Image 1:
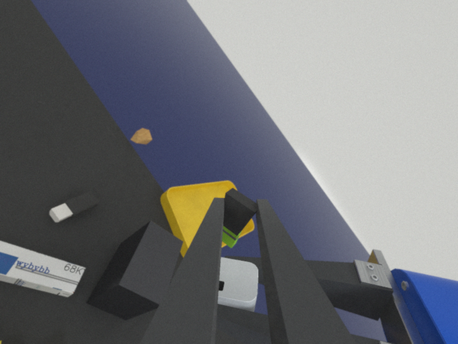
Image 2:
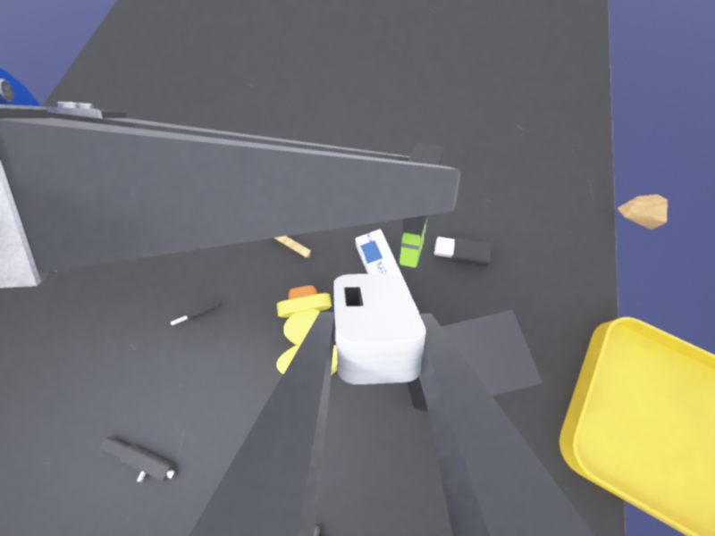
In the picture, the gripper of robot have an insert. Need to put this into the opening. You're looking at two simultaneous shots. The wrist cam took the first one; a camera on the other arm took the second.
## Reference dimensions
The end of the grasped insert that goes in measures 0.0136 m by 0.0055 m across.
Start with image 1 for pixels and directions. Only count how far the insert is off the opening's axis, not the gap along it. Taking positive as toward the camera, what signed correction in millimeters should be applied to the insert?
+18.3 mm

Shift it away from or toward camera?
Toward

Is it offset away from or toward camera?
Away

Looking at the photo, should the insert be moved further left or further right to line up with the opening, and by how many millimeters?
Further left, 6.6 mm

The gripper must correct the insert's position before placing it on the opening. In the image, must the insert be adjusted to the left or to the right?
To the left

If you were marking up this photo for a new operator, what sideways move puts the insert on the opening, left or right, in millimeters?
Left, 6.6 mm

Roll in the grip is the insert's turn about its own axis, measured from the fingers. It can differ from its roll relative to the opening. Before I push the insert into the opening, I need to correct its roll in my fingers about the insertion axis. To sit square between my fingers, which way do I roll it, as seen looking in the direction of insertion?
Counterclockwise

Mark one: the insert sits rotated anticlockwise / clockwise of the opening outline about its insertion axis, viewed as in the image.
clockwise

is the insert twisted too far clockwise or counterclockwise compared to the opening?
clockwise

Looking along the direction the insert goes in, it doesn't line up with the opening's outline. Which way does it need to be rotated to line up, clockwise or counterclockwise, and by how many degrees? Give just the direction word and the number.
counterclockwise 22.4

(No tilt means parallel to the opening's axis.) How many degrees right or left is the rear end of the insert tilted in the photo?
15.2° right.

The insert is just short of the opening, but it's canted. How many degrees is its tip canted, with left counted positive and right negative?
+15.2°

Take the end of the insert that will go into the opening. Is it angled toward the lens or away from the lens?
Away from the lens

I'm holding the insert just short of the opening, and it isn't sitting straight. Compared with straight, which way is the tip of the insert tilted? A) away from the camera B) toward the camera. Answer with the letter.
A
